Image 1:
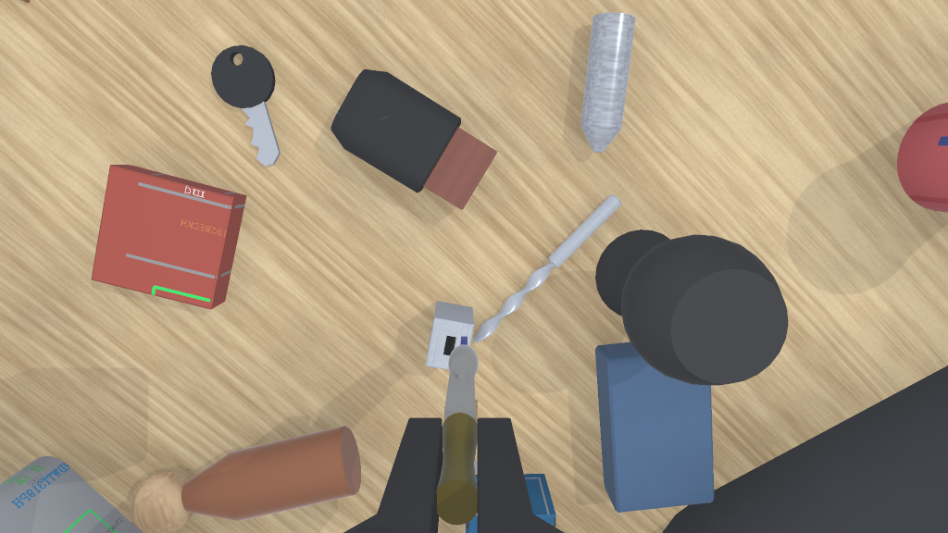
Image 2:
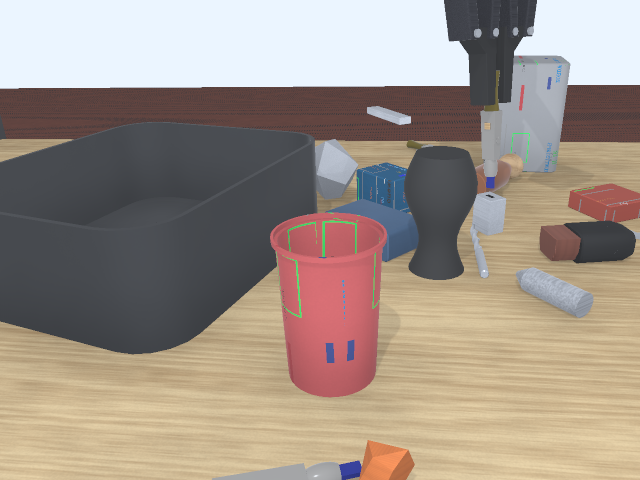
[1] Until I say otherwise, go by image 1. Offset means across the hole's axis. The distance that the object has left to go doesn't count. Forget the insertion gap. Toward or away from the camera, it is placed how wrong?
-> Too much toward the camera
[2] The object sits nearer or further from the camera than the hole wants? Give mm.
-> Nearer, 2.9 mm.
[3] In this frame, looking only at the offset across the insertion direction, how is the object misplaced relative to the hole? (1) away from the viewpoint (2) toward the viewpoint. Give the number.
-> 2
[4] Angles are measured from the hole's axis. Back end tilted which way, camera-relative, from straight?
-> Away from the camera.
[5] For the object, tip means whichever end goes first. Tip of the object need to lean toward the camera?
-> No
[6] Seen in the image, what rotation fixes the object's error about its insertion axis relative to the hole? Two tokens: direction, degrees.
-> clockwise 11
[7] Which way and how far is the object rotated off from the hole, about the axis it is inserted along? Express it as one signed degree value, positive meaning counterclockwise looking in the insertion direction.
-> +11°
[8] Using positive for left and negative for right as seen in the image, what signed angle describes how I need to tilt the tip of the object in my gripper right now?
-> 2°
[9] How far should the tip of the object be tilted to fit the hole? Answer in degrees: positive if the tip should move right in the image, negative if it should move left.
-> -2°
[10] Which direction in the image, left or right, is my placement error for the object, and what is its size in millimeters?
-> Right, 4.4 mm
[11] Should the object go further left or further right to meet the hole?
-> left
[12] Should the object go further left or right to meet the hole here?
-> left
